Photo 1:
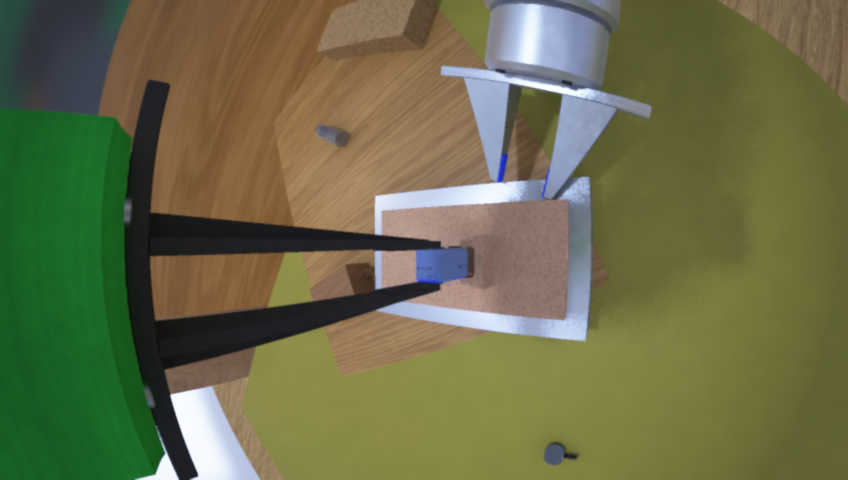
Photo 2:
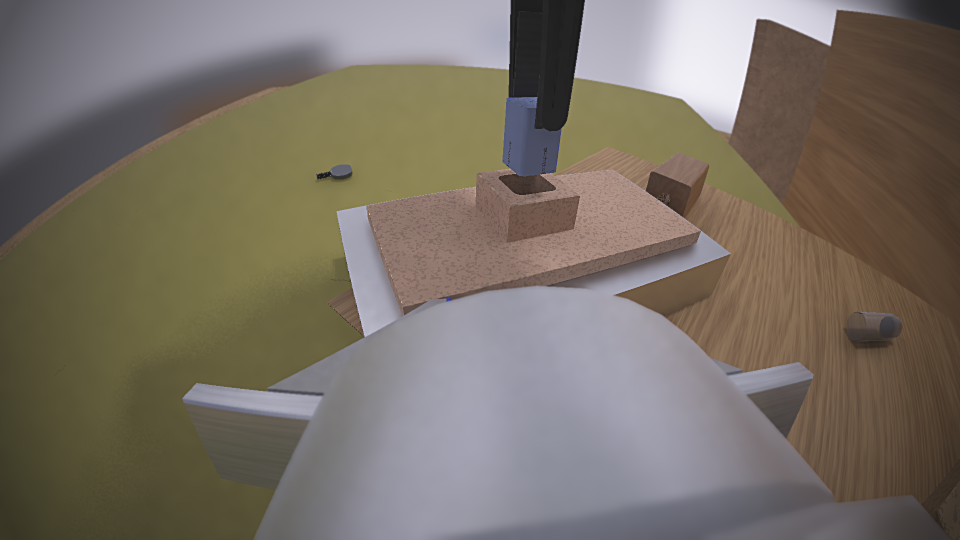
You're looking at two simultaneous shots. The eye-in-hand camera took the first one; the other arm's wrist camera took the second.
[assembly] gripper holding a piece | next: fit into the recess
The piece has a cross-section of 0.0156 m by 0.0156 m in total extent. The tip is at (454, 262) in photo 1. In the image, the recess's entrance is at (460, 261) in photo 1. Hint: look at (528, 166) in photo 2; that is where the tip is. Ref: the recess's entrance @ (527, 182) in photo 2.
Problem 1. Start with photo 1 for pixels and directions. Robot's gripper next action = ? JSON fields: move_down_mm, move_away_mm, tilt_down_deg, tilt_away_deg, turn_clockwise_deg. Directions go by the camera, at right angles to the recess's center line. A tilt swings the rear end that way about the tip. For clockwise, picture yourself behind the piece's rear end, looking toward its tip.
{"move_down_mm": 0.0, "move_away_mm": 0.0, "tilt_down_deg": 0, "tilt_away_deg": 0, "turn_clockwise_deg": 0}
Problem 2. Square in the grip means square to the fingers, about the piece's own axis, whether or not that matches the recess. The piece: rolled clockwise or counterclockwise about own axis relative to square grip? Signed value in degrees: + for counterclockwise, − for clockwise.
0
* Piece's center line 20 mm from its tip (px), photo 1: (434, 265)
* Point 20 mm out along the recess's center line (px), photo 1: (441, 264)
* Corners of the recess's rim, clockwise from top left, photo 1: (446, 245), (474, 246), (474, 278), (446, 276)
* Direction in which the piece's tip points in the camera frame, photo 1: [0.57, 0.00, 0.82]
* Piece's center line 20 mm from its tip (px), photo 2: (533, 114)
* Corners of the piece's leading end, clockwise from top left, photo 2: (500, 160), (536, 156), (557, 172), (520, 177)
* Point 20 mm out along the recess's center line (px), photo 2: (532, 132)
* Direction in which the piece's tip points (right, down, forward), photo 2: [-0.04, 0.79, 0.61]
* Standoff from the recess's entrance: 6.7 mm
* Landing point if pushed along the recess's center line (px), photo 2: (527, 182)
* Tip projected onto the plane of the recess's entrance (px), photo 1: (460, 261)
